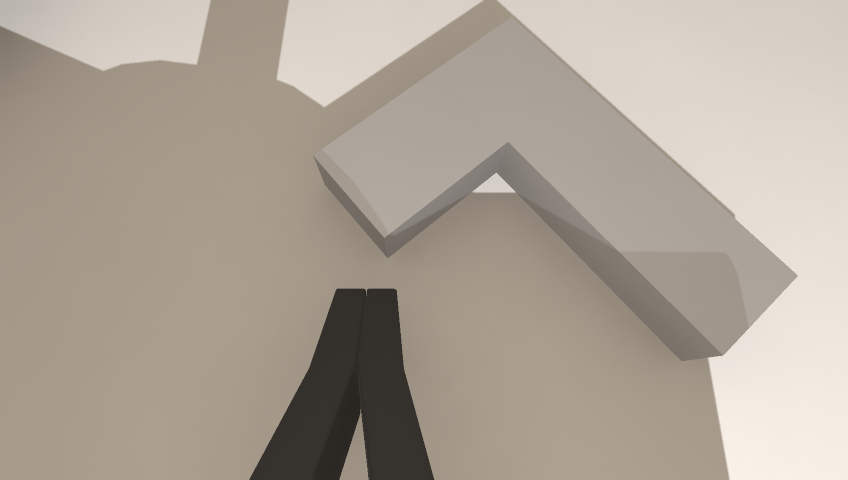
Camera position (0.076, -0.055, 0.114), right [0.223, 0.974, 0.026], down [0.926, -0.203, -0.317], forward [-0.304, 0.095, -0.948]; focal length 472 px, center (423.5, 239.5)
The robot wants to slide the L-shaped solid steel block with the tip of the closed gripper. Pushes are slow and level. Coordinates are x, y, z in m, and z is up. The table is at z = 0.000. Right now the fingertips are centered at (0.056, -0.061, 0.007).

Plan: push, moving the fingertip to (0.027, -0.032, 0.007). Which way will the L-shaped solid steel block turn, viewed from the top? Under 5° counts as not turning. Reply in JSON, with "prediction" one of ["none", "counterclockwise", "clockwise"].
{"prediction": "clockwise"}
